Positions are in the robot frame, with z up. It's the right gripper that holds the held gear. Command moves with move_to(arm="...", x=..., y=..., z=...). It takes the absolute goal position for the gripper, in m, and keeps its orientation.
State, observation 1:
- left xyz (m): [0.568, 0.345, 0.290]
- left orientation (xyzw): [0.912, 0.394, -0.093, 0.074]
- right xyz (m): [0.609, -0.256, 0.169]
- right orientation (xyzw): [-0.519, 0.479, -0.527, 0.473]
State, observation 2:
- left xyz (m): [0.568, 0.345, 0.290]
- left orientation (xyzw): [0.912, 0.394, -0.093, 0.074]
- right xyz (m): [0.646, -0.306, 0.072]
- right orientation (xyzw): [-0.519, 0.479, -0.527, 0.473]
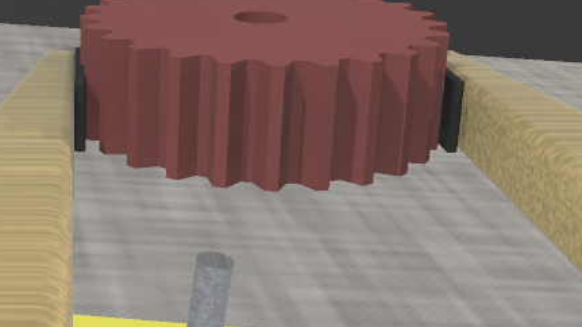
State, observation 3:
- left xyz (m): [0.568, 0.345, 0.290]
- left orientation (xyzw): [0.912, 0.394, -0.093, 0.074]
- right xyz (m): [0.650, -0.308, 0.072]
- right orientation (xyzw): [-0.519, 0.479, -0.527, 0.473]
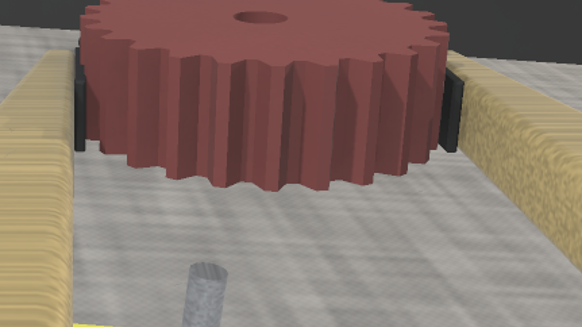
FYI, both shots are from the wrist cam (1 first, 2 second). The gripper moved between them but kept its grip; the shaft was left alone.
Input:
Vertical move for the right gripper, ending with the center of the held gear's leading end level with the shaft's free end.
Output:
move_to(arm="right", x=0.650, y=-0.308, z=0.048)
